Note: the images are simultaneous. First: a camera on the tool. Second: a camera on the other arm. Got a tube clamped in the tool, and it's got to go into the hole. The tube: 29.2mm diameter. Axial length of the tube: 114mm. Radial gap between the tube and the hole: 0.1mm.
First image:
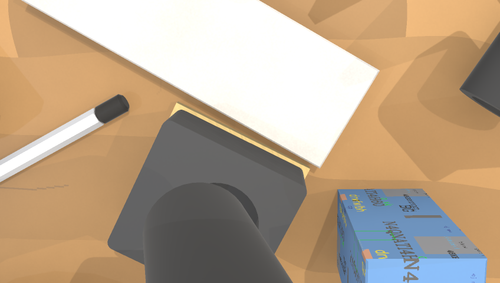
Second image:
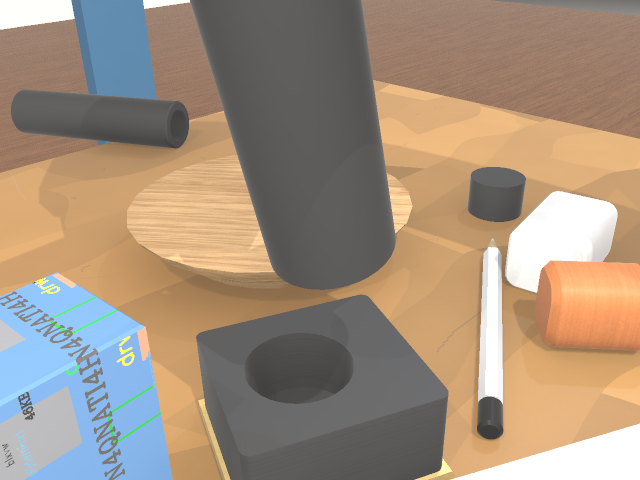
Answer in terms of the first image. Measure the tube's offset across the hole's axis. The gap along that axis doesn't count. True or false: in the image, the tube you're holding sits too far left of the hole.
True
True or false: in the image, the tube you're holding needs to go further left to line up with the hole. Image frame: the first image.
False
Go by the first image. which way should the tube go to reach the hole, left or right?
right
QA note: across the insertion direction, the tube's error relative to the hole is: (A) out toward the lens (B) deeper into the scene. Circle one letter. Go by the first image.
A
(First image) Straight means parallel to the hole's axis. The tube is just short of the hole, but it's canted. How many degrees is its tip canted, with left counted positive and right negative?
+14°
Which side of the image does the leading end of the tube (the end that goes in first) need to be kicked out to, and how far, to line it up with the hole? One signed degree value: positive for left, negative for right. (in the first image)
-14°
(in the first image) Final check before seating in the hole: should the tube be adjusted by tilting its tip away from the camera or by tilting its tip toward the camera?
It should be adjusted by tilting its tip 5° toward the camera.
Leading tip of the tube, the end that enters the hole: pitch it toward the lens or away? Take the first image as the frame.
Toward the lens
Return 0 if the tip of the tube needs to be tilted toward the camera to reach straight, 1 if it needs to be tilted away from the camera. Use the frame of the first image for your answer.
0
